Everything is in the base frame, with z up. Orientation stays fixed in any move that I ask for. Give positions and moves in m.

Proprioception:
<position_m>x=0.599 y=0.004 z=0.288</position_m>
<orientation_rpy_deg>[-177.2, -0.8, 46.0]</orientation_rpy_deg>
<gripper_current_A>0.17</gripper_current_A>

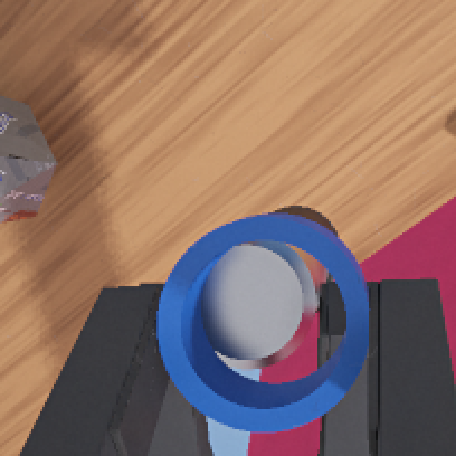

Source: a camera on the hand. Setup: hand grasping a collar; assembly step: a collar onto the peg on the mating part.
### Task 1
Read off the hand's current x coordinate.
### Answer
0.599
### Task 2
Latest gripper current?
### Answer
0.17 A
